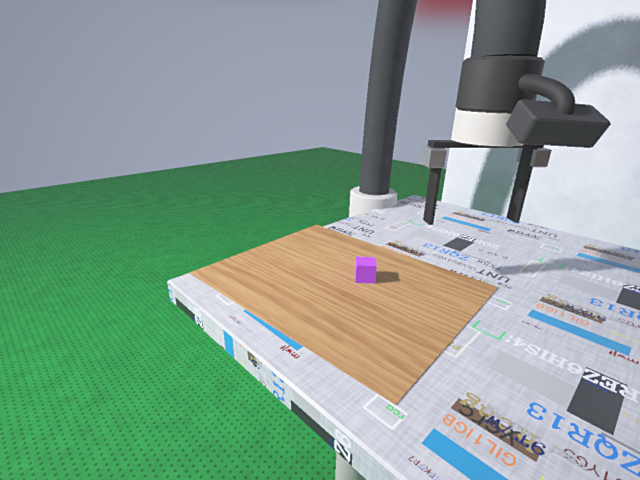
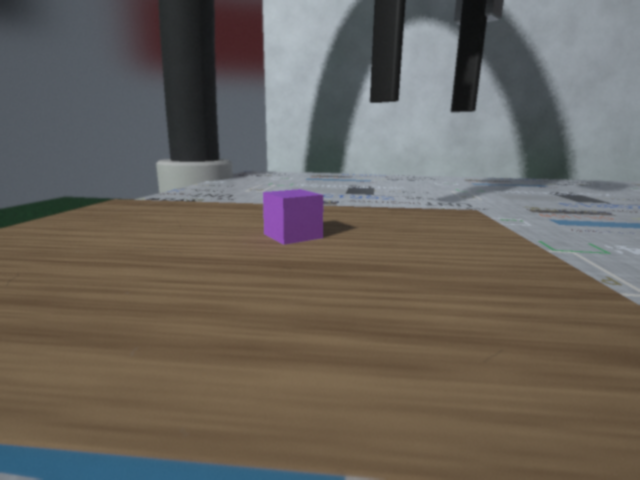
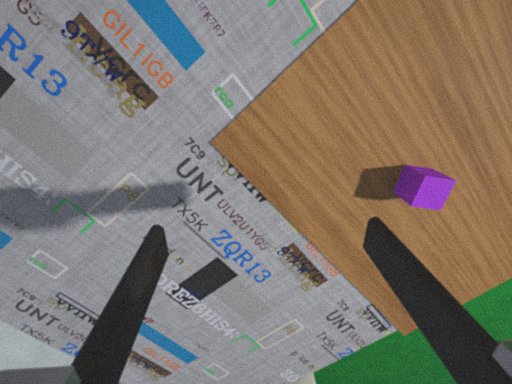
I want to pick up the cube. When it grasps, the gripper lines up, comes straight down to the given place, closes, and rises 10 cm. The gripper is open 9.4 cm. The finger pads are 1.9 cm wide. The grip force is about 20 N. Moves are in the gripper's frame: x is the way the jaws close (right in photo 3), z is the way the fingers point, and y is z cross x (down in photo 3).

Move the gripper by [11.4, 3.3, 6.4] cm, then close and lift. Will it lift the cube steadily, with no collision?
No.

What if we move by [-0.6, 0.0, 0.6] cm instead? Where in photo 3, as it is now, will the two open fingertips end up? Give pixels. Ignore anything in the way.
[157, 234] and [348, 227]

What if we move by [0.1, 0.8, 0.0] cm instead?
[172, 254] and [364, 246]

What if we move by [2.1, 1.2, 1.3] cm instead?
[216, 244] and [388, 237]

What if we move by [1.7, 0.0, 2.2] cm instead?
[209, 216] and [377, 210]
